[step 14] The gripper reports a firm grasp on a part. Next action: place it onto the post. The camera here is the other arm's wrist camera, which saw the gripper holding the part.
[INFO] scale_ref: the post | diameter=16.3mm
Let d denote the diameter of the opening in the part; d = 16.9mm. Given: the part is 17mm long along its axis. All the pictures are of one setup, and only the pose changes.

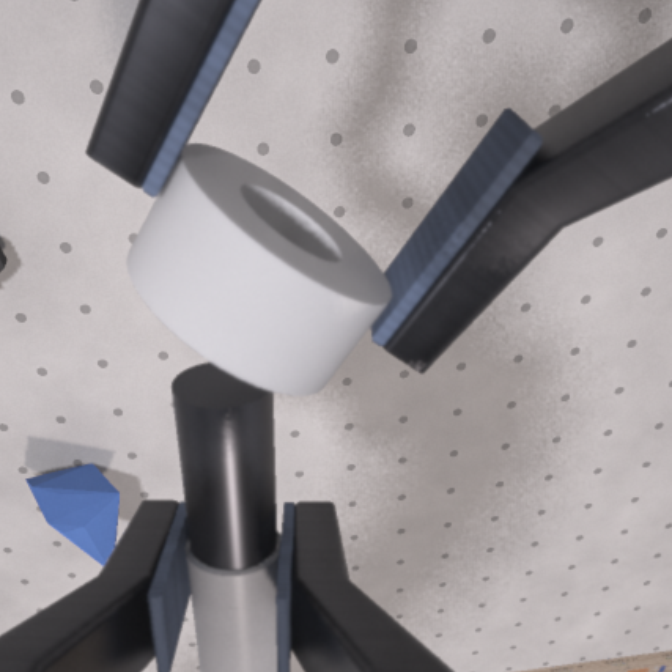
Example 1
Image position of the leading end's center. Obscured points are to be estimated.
(232, 317)
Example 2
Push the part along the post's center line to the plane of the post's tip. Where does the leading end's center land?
(236, 385)
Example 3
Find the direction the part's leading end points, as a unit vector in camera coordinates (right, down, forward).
[-0.55, 0.65, 0.52]

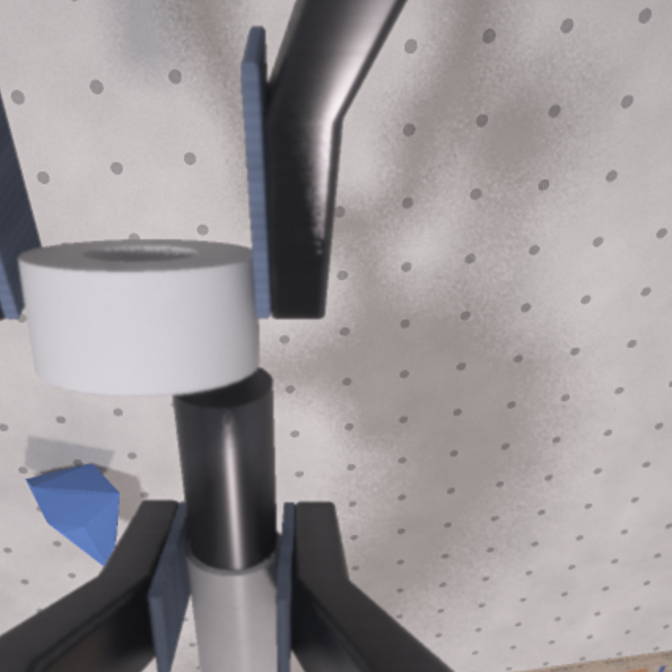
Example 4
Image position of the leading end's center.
(150, 364)
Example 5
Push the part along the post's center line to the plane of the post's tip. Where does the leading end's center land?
(152, 383)
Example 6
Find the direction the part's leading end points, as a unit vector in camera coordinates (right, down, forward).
[-0.01, 0.89, 0.46]
